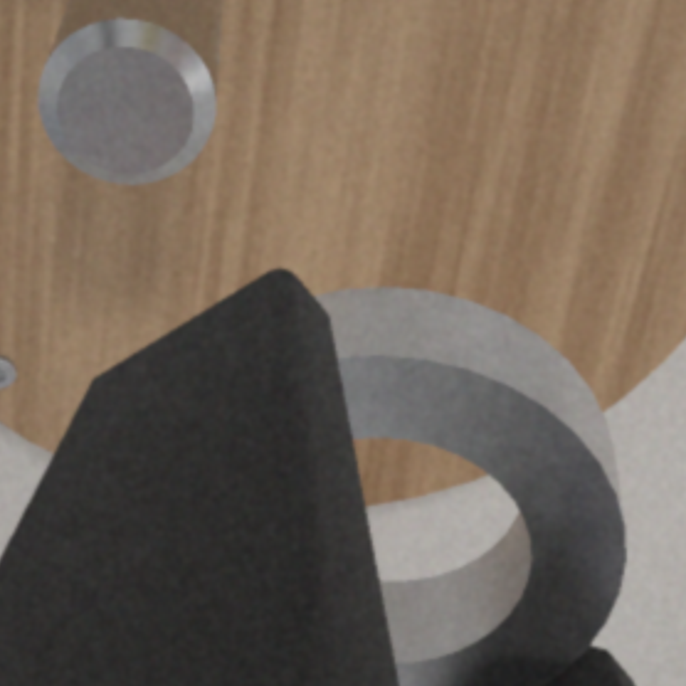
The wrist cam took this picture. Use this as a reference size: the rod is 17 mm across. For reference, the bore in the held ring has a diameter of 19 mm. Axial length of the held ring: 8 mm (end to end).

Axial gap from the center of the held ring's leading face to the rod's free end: 50.0 mm
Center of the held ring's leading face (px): (388, 477)
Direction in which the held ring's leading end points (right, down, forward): [0.06, -0.52, 0.85]
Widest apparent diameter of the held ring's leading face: 448 px
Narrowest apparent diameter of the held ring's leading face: 355 px
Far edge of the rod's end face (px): (126, 174)
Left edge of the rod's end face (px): (56, 109)
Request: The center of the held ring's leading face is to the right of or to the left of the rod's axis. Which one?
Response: Right
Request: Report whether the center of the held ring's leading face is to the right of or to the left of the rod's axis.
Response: Right
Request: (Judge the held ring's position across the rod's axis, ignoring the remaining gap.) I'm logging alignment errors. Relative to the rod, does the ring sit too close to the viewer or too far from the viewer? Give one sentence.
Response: It sits too far from the viewer.
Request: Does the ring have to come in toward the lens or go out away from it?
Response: in
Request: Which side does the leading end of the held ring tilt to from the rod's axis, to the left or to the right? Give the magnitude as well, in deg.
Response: 7° right
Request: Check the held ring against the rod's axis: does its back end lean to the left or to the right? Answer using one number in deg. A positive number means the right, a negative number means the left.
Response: -7
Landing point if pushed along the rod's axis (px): (350, 181)
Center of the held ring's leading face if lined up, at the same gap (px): (67, 390)
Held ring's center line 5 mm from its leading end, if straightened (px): (394, 521)
